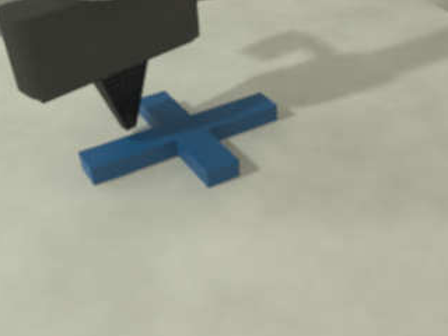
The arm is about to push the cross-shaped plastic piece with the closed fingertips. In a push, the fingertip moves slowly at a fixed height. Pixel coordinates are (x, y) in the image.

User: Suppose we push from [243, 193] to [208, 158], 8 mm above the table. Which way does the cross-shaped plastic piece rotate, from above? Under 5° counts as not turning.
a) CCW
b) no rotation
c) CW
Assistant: b
